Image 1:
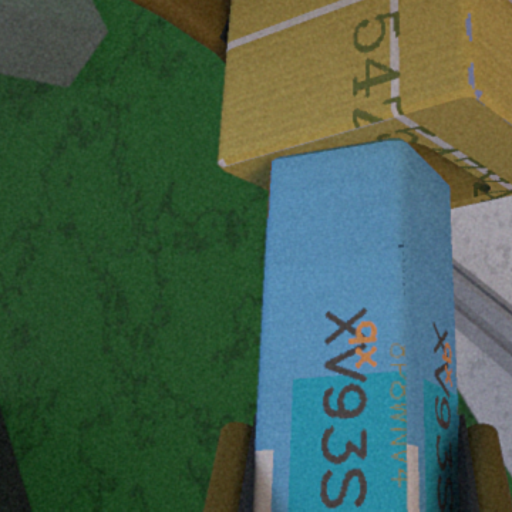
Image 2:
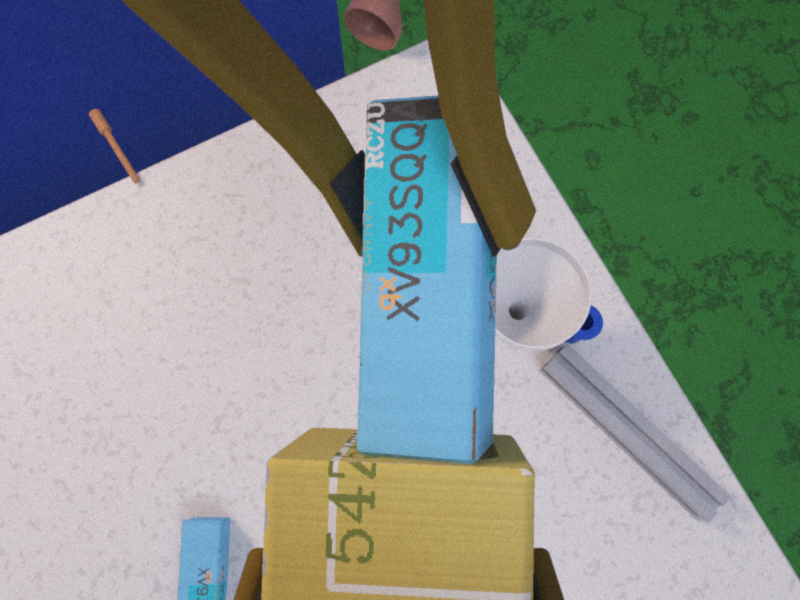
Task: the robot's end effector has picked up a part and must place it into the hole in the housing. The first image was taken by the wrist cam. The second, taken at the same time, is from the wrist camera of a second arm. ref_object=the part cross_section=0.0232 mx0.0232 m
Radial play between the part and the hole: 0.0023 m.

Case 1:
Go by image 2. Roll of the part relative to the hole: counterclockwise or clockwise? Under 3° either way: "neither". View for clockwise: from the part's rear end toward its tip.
Clockwise
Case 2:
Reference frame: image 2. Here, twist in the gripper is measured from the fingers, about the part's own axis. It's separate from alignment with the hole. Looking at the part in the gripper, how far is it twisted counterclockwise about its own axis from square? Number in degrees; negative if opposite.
24
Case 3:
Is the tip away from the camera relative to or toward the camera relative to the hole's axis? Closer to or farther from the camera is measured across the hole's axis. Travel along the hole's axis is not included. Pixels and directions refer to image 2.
Toward
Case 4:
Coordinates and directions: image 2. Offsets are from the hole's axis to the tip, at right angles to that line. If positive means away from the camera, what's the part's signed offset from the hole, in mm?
-7 mm
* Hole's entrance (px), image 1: (388, 183)
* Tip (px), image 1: (362, 171)
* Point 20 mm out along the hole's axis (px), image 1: (388, 302)
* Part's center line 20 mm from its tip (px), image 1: (361, 293)
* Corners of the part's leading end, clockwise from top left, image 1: (272, 157), (399, 136), (447, 184), (330, 201)
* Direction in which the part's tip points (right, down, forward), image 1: [0.00, -0.89, 0.46]
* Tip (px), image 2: (428, 449)
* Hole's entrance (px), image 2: (428, 444)
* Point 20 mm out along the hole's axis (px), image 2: (430, 348)
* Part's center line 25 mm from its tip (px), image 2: (431, 323)
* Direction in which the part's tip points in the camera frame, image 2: [-0.03, 1.00, -0.04]
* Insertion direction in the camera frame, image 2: [-0.03, 1.00, -0.04]
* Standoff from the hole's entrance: 0 mm
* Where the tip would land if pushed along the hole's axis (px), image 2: (428, 450)
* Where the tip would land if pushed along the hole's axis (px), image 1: (362, 170)
